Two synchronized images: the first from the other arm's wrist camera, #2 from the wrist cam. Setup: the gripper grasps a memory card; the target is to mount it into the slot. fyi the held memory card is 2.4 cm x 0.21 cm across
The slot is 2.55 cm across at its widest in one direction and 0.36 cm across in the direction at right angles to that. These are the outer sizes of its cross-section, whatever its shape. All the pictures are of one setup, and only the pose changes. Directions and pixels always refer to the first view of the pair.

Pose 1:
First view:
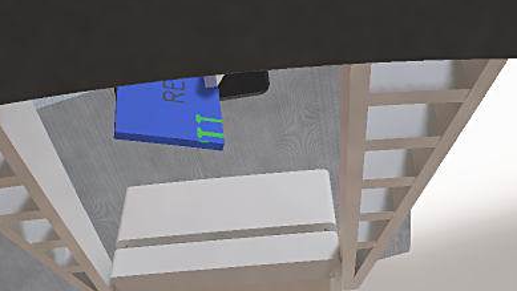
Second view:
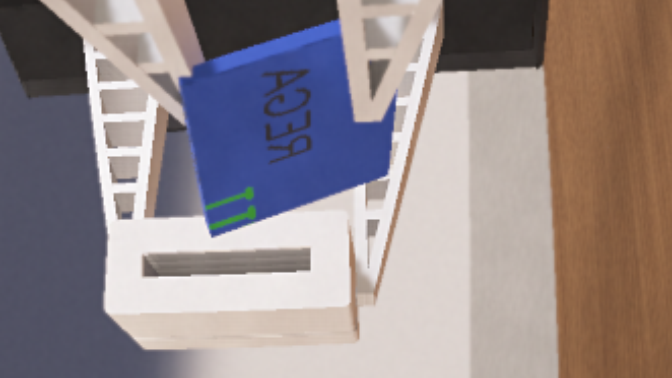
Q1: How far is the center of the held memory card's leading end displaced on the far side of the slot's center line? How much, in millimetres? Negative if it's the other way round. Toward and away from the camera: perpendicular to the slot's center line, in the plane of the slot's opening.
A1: 3.3
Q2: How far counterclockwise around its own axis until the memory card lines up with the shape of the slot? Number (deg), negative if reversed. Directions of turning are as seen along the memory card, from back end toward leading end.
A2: -22
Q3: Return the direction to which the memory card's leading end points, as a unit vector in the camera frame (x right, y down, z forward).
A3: [0.14, 0.82, -0.55]
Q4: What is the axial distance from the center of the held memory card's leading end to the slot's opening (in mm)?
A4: 23.5

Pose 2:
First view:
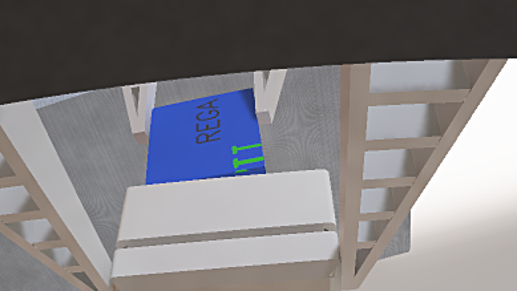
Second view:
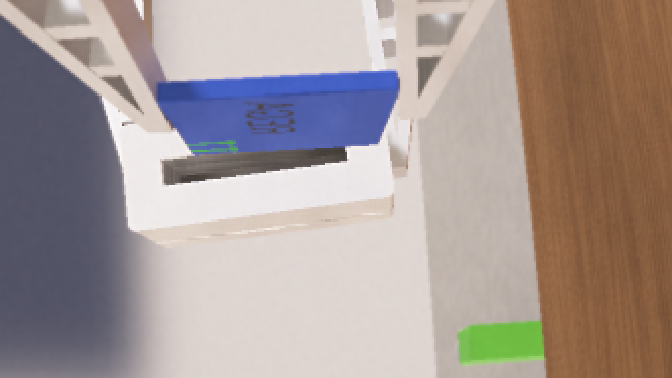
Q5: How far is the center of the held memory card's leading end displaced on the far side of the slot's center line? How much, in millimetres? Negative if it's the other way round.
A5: 0.8
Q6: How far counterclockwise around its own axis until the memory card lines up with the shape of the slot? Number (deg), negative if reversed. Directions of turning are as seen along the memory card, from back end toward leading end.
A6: 4
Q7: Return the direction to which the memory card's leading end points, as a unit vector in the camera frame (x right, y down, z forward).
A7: [0.11, 0.72, -0.69]
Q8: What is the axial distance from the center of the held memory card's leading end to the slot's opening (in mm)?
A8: 8.1
